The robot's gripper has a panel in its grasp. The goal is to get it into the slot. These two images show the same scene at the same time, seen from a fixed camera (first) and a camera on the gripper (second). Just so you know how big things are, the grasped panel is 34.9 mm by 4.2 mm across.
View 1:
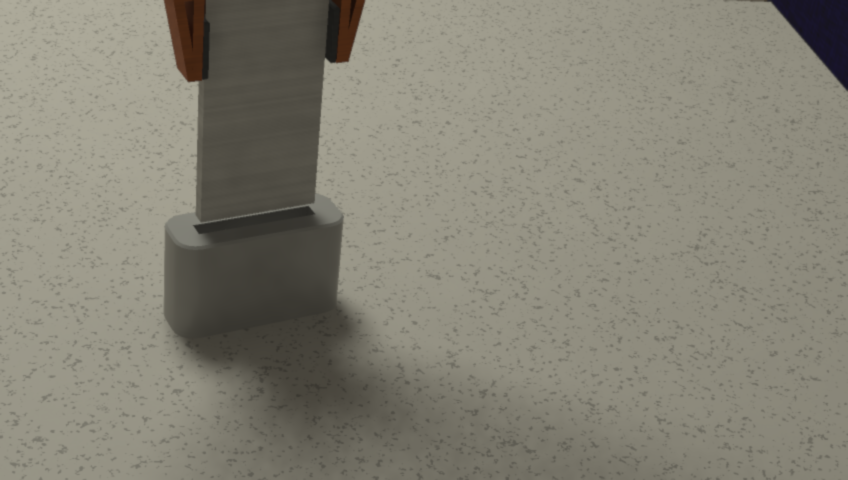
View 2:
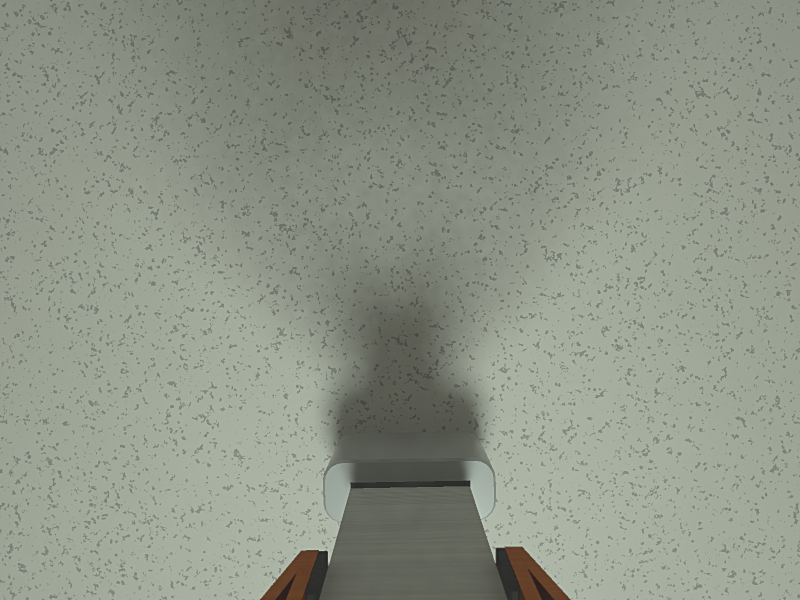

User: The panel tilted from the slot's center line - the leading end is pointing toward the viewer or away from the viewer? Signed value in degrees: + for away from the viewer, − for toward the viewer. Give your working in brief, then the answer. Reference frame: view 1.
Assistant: If it were straight, the panel would be seen about 59° from end-on
It's seen about 59° from end-on
Its back end leans 59 - 59 = 0°
So: 0

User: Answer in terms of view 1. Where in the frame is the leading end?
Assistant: [255, 209]

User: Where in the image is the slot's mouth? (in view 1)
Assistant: [255, 219]

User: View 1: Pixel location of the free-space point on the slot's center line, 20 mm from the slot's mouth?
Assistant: [257, 158]

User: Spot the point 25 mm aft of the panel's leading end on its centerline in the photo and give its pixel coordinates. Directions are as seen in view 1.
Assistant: [259, 132]

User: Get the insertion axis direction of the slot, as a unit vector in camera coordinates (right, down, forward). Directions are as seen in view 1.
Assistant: [-0.10, 0.85, 0.52]

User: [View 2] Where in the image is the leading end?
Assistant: [410, 494]

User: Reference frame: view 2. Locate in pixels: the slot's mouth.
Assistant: [410, 490]

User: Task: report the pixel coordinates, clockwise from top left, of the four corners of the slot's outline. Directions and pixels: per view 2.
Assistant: [350, 482], [470, 480], [470, 497], [350, 499]

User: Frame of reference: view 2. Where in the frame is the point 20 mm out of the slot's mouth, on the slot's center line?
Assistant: [410, 518]

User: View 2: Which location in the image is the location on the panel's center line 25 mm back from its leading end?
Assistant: [411, 530]

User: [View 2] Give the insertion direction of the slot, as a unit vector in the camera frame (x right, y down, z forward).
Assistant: [0.01, -0.02, 1.00]

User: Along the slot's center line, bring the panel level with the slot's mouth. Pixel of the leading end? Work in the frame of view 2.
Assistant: [410, 489]

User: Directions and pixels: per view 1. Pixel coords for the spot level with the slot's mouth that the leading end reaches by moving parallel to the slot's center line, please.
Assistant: [255, 219]
